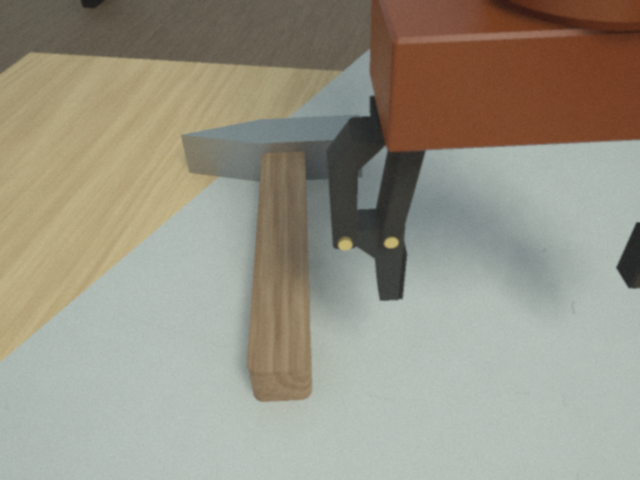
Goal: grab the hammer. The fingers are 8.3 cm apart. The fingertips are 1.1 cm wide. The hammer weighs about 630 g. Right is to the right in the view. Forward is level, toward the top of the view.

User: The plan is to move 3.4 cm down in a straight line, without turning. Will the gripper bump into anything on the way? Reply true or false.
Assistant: false
